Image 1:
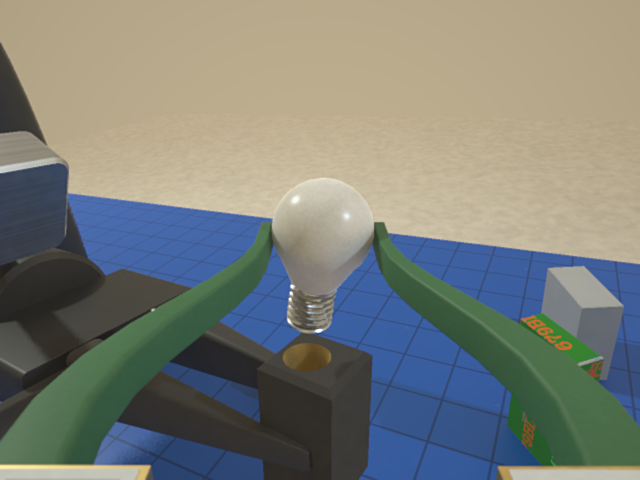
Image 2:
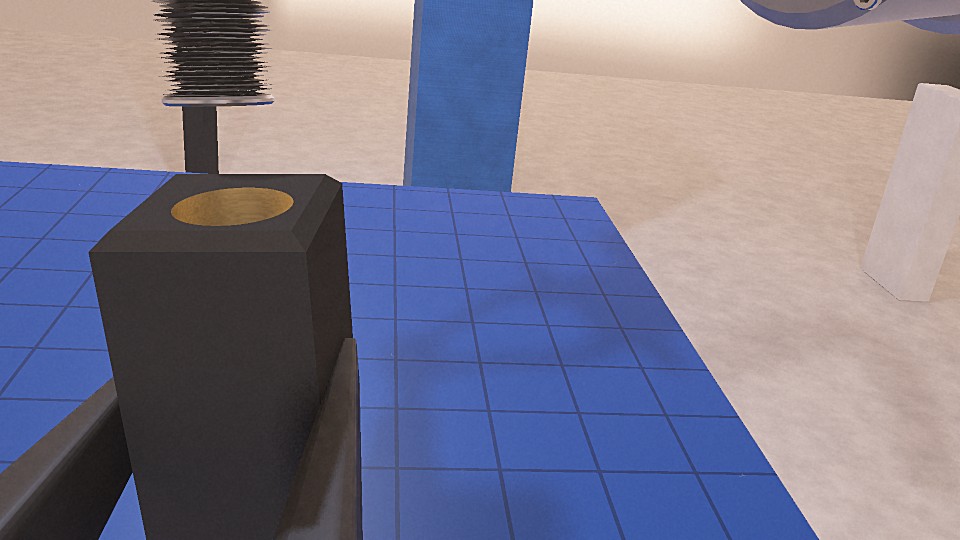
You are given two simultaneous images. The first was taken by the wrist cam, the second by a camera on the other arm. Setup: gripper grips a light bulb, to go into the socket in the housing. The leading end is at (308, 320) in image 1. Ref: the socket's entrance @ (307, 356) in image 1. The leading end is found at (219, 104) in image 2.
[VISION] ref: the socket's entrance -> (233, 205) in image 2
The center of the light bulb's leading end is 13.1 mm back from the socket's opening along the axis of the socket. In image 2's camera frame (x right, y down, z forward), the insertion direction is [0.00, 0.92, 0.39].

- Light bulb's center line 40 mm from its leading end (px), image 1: (327, 199)
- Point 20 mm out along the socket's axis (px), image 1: (306, 300)
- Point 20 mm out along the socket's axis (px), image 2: (213, 47)
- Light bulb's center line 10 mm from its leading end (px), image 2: (212, 20)
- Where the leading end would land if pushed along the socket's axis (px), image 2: (232, 204)
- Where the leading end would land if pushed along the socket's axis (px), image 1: (308, 356)
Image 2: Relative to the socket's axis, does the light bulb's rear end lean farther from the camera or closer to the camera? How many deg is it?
Farther, 9°
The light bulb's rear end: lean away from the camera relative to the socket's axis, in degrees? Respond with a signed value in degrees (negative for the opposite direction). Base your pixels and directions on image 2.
9
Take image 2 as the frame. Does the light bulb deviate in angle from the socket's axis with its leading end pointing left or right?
Left
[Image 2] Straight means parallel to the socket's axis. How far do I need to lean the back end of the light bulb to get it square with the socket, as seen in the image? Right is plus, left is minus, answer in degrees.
-3°
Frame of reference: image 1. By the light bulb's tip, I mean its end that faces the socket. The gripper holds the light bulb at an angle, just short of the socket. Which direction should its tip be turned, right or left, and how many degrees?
Right, 8 degrees
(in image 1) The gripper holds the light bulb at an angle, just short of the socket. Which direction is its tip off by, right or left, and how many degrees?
Left, 8 degrees
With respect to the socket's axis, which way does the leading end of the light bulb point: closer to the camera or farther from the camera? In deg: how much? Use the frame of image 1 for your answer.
Farther, 5°
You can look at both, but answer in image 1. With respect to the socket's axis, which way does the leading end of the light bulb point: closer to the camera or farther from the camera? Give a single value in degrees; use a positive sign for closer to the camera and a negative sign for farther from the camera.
-5
